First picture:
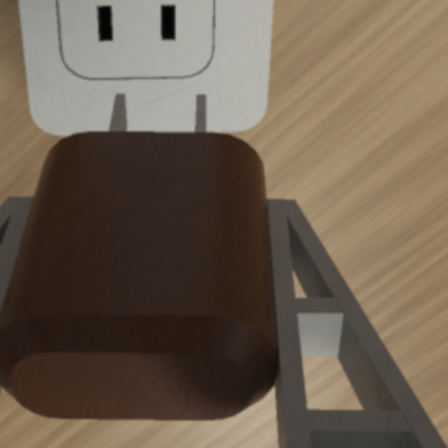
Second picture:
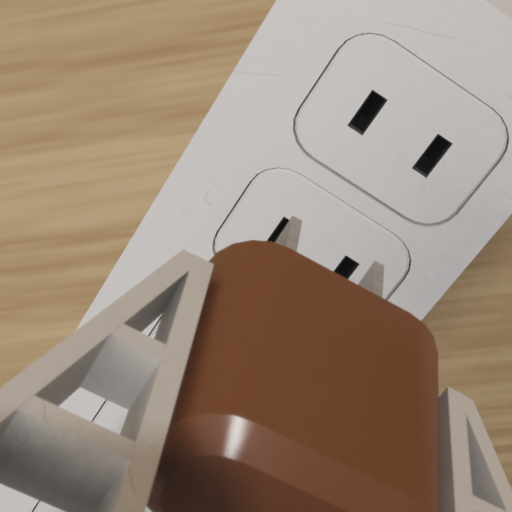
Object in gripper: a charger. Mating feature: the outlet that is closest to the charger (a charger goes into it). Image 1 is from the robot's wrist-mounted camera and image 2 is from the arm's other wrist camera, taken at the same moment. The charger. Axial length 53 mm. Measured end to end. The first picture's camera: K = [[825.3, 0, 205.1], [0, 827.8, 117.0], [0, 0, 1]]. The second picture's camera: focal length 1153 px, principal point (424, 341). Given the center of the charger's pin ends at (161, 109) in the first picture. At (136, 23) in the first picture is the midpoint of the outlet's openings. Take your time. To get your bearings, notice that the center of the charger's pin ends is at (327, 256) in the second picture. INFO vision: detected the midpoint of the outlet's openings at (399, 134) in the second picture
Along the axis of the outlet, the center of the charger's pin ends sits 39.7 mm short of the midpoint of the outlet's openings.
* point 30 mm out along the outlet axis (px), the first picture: (136, 94)
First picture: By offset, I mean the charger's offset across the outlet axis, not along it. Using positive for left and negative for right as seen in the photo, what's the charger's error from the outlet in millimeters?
-4.0 mm
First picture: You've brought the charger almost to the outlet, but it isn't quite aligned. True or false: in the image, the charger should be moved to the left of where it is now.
True
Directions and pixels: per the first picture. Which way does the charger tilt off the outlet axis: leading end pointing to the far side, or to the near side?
near side
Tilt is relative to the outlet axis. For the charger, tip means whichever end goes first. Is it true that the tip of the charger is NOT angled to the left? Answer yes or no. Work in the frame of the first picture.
yes
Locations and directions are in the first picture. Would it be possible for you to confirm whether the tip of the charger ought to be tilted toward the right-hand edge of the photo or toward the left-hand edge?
It ought to be tilted toward the left-hand edge.
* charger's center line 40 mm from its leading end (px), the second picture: (301, 445)
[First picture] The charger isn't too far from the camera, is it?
No, it isn't.
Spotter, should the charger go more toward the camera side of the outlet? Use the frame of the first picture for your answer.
No
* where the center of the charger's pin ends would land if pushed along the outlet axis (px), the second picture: (371, 132)
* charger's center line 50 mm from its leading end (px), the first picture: (134, 363)
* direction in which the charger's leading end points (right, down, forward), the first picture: [0.01, -0.56, 0.83]
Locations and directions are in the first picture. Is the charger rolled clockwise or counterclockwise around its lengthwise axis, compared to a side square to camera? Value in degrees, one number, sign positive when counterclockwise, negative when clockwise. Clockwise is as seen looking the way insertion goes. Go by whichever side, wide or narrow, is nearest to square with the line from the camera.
7
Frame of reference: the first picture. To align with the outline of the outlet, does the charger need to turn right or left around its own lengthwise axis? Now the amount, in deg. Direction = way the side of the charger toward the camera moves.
right, 1 degree
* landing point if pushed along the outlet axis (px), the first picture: (156, 11)
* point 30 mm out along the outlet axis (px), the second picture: (372, 224)
